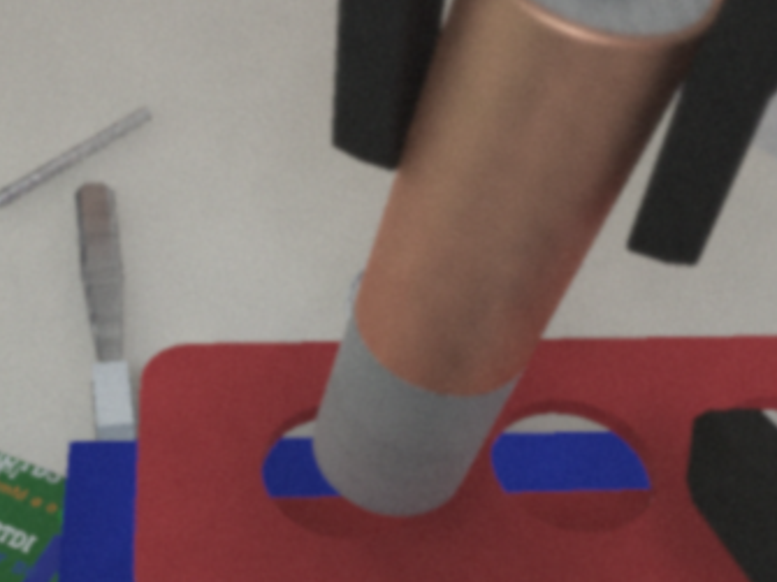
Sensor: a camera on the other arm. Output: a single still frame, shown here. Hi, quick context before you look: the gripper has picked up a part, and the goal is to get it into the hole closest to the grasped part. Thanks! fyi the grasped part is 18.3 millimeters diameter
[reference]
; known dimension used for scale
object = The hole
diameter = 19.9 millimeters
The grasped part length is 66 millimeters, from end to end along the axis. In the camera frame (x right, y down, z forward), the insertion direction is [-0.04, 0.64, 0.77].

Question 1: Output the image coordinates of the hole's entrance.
(344, 468)
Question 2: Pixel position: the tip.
(388, 449)
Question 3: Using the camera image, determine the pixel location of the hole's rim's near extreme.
(332, 537)
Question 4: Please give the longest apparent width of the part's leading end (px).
157 px
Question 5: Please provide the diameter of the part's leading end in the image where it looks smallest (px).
126 px
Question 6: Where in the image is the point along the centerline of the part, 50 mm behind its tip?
(531, 121)
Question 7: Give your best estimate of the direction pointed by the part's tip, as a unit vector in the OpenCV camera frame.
[-0.16, 0.56, 0.81]
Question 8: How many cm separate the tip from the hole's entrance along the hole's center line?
0.3 cm
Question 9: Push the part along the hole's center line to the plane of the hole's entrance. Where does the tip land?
(385, 464)
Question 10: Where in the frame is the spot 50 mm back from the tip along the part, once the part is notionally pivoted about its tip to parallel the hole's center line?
(455, 82)
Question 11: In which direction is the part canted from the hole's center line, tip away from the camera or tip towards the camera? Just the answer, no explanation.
Away
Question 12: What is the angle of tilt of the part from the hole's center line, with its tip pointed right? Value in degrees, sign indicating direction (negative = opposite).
-7
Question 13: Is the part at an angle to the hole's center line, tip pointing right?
No
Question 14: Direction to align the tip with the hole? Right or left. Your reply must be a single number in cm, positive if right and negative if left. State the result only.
-0.5
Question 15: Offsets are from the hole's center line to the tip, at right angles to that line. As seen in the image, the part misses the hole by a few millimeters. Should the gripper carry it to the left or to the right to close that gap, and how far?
To the left, 5 mm
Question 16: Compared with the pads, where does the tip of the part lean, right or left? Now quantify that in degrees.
Left, 8 degrees
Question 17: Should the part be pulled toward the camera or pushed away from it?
pulled
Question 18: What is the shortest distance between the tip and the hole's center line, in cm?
0.5 cm
